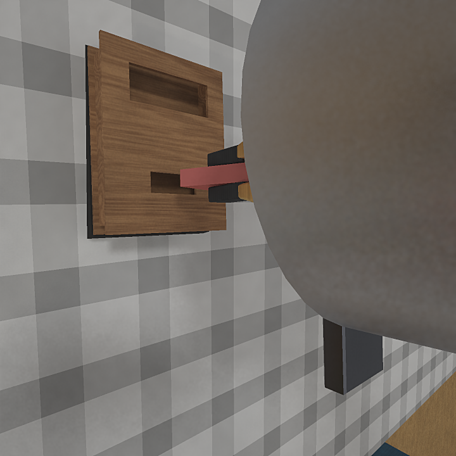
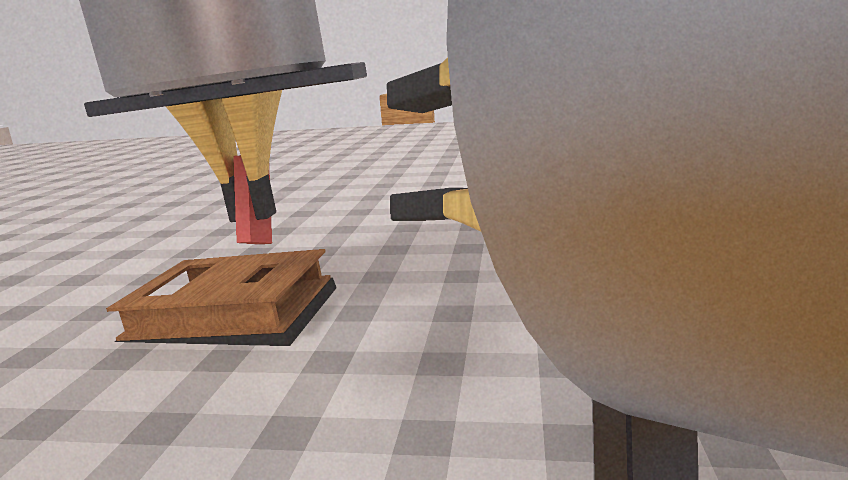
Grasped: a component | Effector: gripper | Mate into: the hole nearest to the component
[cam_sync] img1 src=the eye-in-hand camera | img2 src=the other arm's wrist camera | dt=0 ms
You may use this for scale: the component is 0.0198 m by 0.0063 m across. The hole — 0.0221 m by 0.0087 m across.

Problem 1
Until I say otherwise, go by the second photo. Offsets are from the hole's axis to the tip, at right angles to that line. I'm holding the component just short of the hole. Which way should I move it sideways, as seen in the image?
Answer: Left.
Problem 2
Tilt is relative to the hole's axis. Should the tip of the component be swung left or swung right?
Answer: It should be swung right.
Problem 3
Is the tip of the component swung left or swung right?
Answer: It's swung left.
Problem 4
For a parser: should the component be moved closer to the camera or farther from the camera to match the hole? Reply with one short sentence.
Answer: It should be moved closer to the camera.
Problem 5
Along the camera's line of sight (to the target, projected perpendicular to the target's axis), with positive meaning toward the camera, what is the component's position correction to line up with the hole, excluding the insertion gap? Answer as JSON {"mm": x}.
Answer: {"mm": 1}
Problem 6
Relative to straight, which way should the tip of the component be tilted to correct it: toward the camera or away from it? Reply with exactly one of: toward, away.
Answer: away
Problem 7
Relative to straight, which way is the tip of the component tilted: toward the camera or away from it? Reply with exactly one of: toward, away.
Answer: toward
